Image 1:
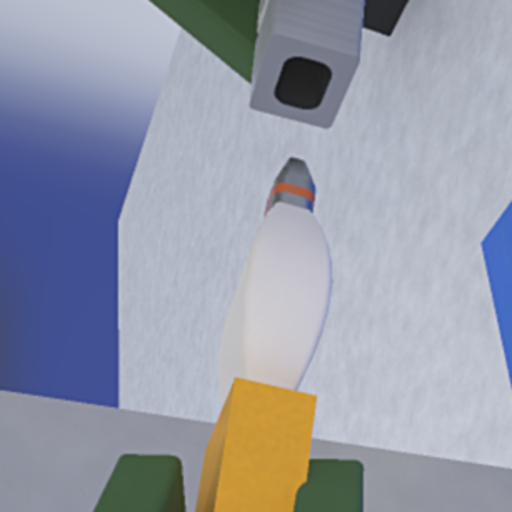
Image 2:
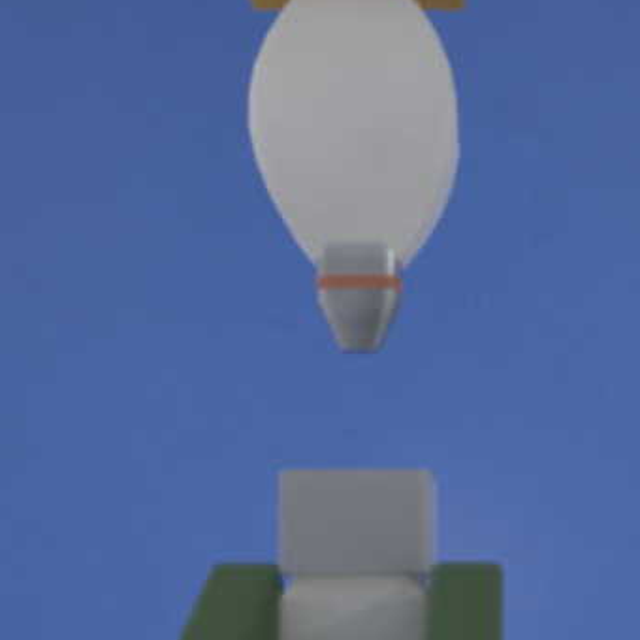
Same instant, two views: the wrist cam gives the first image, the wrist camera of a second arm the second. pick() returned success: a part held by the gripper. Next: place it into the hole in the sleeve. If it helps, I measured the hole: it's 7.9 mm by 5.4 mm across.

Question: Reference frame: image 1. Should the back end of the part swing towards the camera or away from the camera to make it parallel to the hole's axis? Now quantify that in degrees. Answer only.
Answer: away, 1 deg

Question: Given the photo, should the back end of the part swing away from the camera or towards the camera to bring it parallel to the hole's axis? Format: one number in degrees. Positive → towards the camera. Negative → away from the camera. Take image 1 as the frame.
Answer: -1

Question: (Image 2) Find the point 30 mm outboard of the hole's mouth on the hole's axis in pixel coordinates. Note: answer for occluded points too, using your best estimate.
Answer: (360,125)

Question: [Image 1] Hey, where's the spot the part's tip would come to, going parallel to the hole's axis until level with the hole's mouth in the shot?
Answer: (302,83)

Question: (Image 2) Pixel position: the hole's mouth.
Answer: (361,478)

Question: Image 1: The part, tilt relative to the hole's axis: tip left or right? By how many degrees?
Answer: right, 3 deg

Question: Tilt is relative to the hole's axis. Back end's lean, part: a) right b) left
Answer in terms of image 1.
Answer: b

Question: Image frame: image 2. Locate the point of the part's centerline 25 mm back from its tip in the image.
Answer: (356,51)

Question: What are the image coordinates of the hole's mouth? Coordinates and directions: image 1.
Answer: (302,84)

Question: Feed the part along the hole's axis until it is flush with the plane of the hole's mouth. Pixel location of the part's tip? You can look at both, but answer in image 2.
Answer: (360,478)

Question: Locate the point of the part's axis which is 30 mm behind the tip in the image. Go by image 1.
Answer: (257,422)

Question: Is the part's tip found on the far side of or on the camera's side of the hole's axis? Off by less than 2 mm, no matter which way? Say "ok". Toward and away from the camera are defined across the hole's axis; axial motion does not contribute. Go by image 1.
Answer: ok

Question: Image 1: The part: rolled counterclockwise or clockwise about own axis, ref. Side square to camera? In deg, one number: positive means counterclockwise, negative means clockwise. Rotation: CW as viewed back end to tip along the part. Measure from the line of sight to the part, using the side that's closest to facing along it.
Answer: -8

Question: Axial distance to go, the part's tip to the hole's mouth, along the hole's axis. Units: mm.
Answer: 10.8 mm

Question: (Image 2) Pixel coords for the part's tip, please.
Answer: (360,351)

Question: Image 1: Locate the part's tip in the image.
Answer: (295,167)
